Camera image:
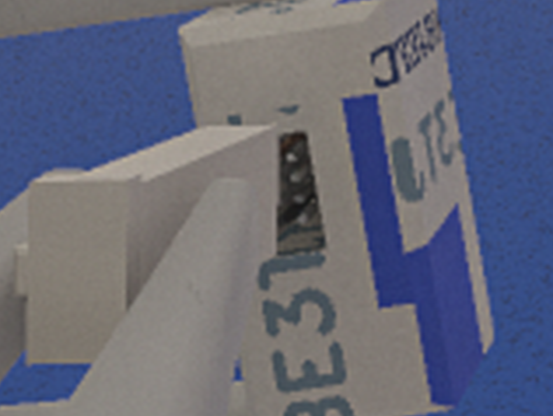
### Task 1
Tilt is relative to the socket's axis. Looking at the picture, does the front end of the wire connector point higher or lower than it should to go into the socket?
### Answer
lower
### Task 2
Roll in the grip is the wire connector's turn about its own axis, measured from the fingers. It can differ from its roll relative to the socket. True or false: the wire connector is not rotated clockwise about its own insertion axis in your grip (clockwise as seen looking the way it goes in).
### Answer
True
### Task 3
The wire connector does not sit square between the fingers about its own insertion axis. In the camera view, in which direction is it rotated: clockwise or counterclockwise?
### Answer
Counterclockwise
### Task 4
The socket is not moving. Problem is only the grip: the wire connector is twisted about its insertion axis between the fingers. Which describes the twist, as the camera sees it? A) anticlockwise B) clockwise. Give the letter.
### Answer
A
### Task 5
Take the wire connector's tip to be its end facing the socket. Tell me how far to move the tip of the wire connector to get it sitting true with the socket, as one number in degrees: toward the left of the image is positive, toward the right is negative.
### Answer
2°
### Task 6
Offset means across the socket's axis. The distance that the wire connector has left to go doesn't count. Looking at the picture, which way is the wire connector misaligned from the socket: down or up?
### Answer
Up
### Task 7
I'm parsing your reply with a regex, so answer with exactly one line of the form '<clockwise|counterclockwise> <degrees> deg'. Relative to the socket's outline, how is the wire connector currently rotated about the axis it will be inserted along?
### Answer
clockwise 7 deg
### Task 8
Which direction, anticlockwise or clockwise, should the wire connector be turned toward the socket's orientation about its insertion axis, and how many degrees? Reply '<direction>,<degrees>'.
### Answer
anticlockwise,7
